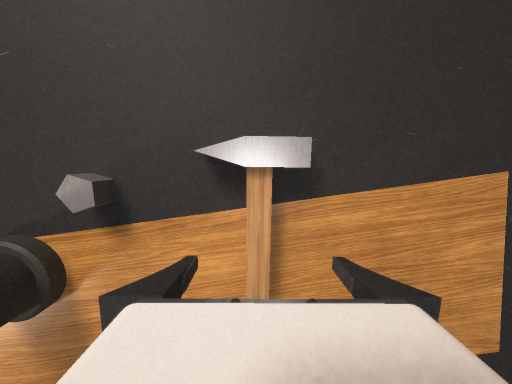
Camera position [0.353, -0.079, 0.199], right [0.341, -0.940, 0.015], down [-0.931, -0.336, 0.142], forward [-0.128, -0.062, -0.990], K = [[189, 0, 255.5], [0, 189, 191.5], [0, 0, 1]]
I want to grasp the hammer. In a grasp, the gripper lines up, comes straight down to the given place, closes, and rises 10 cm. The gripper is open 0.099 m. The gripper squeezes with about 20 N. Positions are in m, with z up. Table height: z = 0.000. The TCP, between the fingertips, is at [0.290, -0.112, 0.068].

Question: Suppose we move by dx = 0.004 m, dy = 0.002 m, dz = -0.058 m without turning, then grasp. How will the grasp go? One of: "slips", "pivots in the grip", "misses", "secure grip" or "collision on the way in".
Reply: pivots in the grip
